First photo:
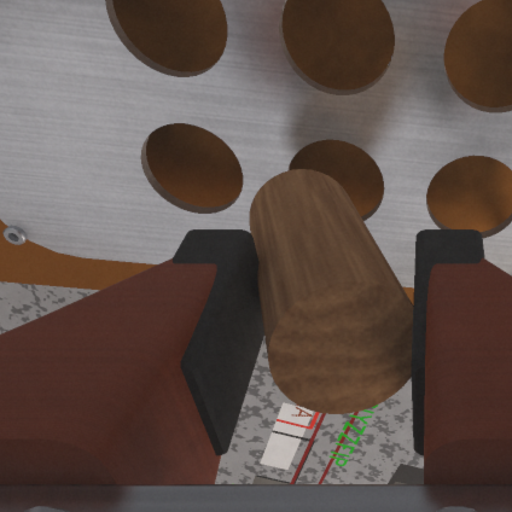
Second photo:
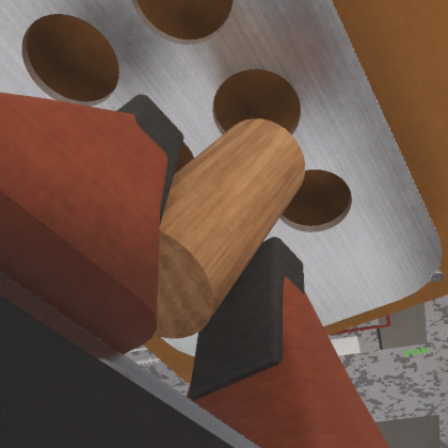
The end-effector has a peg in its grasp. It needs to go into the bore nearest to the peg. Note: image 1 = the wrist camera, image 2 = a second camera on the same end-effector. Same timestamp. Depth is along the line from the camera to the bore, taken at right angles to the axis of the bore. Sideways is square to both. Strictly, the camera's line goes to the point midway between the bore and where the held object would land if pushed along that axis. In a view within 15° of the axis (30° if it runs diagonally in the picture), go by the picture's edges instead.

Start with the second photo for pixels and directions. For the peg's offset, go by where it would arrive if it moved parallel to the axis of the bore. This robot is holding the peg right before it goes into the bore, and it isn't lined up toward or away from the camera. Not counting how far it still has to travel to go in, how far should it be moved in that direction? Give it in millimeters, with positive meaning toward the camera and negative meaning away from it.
+4.3 mm
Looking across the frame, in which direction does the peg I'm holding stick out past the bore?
To the right.
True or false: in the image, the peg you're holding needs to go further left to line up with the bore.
True
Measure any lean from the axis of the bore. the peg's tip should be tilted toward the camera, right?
yes
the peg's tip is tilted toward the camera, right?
no
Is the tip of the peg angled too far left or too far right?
Too far right
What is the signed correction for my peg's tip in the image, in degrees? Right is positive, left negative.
-19°
